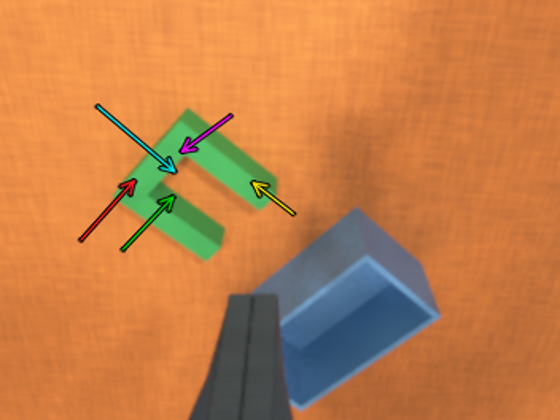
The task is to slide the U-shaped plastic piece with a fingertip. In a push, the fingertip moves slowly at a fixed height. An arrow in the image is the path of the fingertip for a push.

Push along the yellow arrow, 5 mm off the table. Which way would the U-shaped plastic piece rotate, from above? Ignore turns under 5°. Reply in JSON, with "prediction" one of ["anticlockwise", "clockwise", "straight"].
{"prediction": "anticlockwise"}
